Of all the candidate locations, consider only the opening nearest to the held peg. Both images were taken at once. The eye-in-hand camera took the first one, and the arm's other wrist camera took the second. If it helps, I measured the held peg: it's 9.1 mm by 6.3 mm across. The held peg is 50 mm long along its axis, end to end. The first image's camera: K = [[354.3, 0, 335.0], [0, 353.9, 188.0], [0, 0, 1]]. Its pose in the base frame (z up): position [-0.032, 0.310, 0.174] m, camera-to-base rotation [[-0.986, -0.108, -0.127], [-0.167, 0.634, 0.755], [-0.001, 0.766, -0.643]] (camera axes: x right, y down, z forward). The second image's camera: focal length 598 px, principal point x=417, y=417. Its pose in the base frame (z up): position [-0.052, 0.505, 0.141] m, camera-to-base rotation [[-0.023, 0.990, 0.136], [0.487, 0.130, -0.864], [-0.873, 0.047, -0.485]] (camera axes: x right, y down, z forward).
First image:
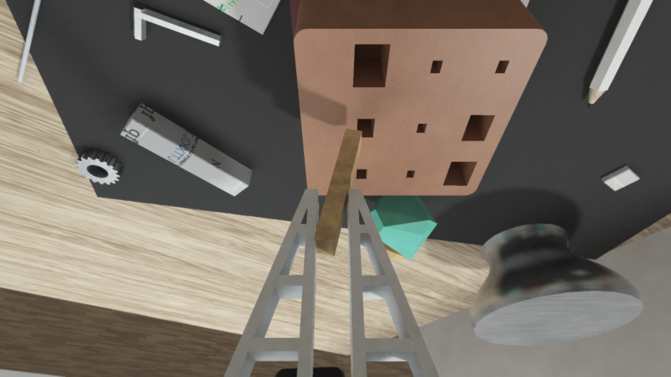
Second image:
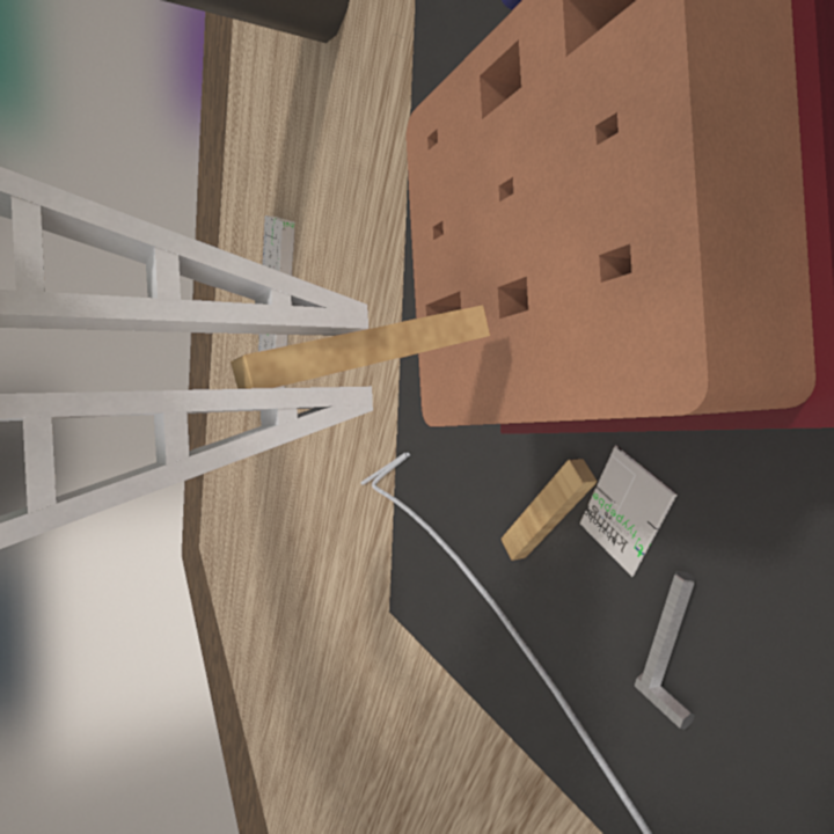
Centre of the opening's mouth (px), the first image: x=365, y=128
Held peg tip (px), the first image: x=353, y=138
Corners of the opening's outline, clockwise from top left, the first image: x=357, y=118, x=375, y=118, x=373, y=137, x=356, y=137
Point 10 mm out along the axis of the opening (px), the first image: x=366, y=144
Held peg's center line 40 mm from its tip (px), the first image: x=331, y=221
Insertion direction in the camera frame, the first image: [0.00, -0.77, 0.64]
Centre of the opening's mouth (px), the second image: x=512, y=298
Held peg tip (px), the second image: x=473, y=324
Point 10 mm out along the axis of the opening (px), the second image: x=473, y=295
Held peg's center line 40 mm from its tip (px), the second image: x=295, y=364
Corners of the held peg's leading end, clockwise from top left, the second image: x=458, y=313, x=483, y=304, x=490, y=335, x=464, y=341
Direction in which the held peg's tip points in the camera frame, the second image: [0.83, -0.25, 0.50]
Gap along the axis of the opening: 8.7 mm
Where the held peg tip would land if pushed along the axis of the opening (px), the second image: x=507, y=325
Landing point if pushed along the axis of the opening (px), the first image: x=352, y=123

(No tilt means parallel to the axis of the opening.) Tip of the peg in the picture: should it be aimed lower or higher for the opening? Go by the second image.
lower

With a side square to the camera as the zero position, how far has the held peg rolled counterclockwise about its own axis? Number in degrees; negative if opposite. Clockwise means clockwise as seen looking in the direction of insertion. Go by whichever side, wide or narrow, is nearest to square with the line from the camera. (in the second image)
2

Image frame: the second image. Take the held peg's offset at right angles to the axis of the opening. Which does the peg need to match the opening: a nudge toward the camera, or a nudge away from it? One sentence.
It needs a nudge toward the camera.

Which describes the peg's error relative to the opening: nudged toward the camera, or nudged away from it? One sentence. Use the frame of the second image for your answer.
It's nudged away from the camera.

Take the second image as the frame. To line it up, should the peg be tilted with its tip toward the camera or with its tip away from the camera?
Tilt it 4° with its tip toward the camera.

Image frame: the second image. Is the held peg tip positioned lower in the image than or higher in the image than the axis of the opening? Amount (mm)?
Lower, 5.7 mm

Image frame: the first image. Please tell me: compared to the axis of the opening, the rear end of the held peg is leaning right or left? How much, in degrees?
Left, 12°
